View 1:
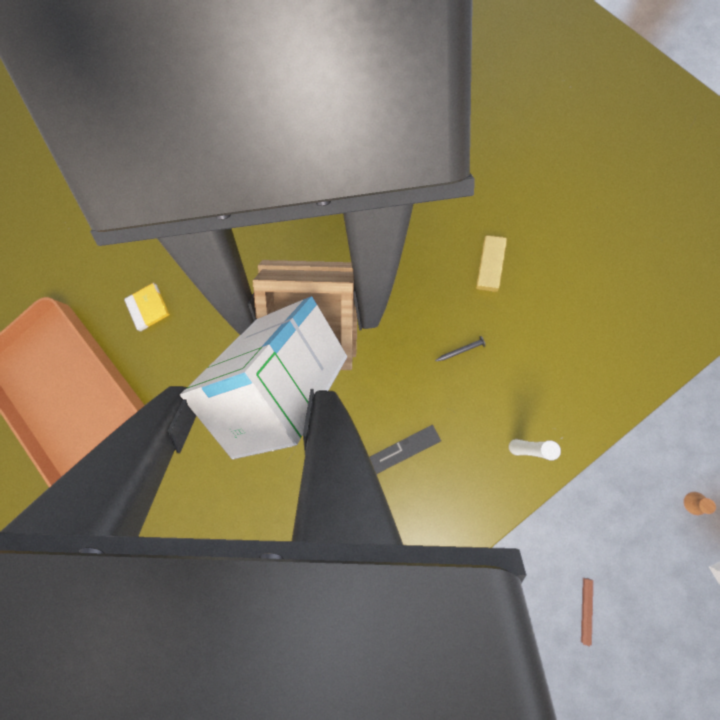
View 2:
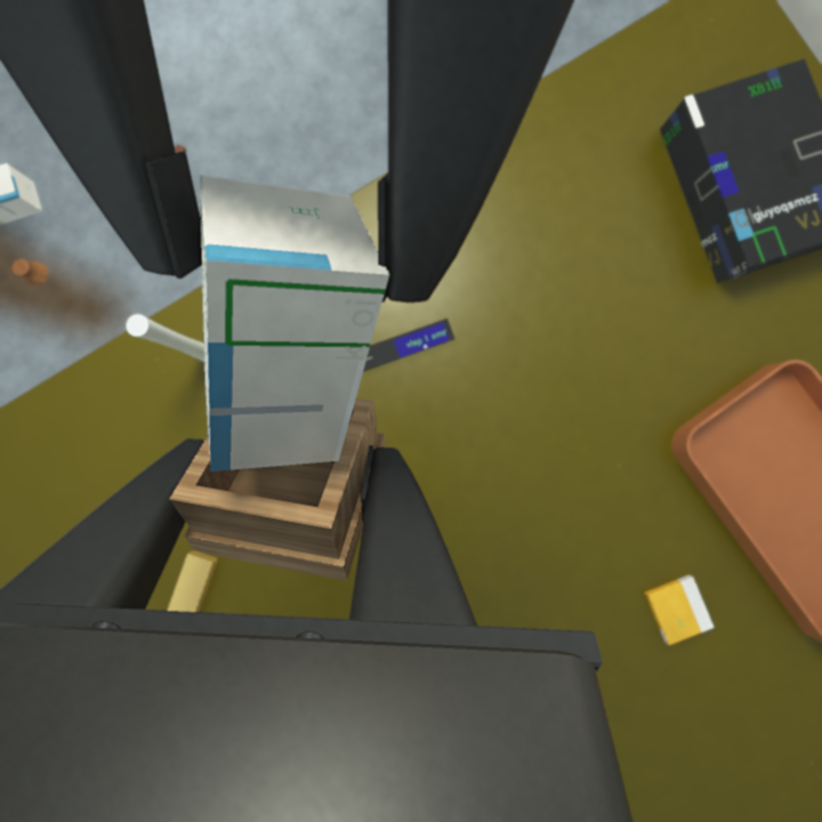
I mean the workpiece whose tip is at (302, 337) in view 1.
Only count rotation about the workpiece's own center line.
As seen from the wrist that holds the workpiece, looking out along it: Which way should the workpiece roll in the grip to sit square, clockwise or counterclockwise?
clockwise
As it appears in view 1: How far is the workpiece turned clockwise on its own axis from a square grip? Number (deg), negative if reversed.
-30
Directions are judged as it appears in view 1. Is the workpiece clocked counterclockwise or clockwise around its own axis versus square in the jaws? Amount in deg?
30° counterclockwise
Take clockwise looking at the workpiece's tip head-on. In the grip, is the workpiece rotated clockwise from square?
yes
